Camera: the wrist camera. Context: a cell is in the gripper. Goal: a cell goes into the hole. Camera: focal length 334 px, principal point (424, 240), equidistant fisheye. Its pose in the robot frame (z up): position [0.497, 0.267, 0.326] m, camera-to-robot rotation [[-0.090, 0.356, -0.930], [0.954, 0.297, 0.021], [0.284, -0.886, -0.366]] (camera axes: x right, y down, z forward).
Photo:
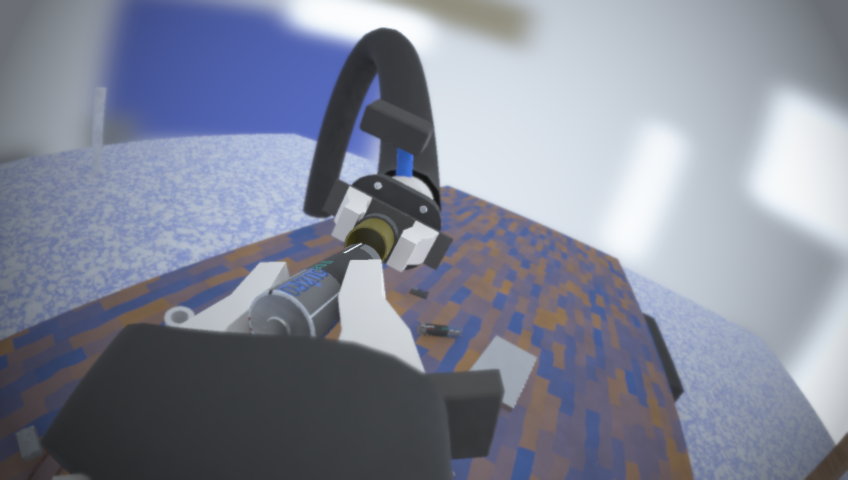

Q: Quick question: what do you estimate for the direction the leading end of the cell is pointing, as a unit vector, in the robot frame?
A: [-0.98, 0.09, -0.19]
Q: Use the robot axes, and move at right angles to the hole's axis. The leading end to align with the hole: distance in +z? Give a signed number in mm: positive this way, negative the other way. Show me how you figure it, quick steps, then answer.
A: Move right ≈ -3.2 mm, along [-0.04, 0.96, 0.29]
Move down in the image ≈ -1.4 mm, along [0.14, 0.29, -0.94]
z: -3.2 × 0.29 + -1.4 × -0.94 = 0.4 mm
So: 0.4
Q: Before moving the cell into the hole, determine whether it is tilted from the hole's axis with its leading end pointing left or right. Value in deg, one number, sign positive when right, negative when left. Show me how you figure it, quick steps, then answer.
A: Leading end at (360, 265)
50 mm back along its center line: (306, 307)
If it were straight, that would be at (319, 319)
The difference has a component of 11.8 px left
At about 3.42 px/mm, that's 11.8 / 3.42 = 3.5 mm
Its rear end leans asin(3.5 / 50) = 4° that way, so its leading end points right
So: 4
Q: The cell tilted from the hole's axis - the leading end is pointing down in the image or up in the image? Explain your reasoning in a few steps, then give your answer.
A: Leading end at (360, 265)
50 mm back along its center line: (306, 307)
If it were straight, that would be at (319, 319)
The difference has a component of 11.3 px up in the image
At about 3.38 px/mm, that's 11.3 / 3.38 = 3.3 mm
Its rear end leans asin(3.3 / 50) = 4° that way, so its leading end points down in the image
So: Down
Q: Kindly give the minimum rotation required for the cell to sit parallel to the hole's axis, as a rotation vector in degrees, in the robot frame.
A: [-1, 3, 5]
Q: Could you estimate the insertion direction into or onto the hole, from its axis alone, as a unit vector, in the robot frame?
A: [-0.99, 0.00, -0.15]
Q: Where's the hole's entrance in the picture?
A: (365, 247)
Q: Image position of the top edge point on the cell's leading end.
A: (360, 243)
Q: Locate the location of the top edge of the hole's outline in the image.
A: (364, 227)
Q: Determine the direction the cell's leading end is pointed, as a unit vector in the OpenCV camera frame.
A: [0.11, -0.15, 0.98]
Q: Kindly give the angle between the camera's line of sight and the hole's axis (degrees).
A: 19°
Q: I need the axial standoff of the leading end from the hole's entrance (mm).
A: 24.1 mm
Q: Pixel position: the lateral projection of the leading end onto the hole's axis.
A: (352, 262)
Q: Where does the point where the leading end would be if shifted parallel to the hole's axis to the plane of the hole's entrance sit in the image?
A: (372, 250)
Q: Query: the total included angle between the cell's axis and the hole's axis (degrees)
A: 6°
